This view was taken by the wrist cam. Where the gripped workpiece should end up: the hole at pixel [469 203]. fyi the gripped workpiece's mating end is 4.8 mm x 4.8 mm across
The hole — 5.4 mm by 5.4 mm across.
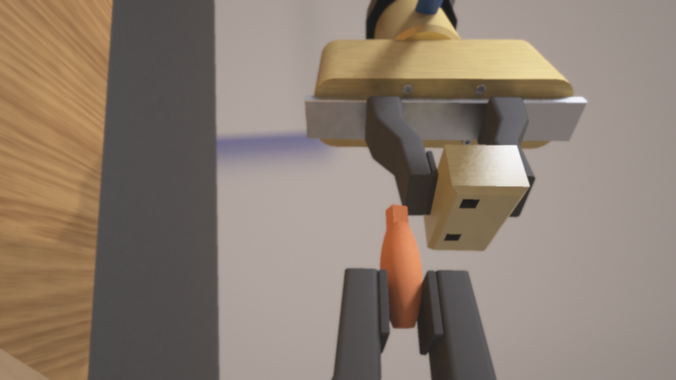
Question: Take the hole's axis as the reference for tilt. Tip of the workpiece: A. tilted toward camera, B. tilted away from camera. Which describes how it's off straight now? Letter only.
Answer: A
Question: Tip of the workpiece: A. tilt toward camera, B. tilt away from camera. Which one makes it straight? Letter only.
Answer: B
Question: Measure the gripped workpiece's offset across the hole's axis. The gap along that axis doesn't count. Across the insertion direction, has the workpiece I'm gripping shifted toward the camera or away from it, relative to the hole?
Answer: It has shifted toward the camera.
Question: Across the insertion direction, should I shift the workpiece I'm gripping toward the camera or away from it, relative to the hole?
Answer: I should shift it away from the camera.
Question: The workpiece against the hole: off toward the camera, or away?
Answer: toward the camera
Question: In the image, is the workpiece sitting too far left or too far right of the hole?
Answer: Left
